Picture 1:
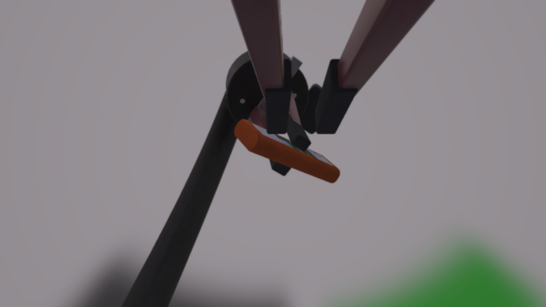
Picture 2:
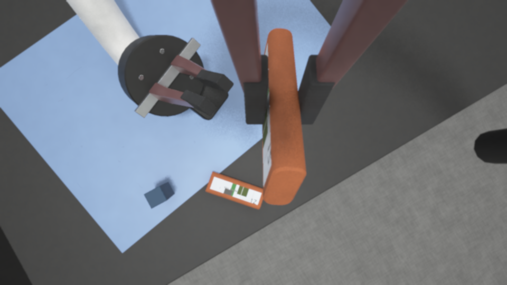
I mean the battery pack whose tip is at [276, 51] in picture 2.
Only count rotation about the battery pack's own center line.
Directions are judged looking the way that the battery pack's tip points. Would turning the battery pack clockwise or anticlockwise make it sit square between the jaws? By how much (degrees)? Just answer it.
8 degrees anticlockwise
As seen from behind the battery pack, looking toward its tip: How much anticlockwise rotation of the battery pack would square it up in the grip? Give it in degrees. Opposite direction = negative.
+8
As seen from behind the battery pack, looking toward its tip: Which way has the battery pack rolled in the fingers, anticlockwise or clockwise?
Clockwise
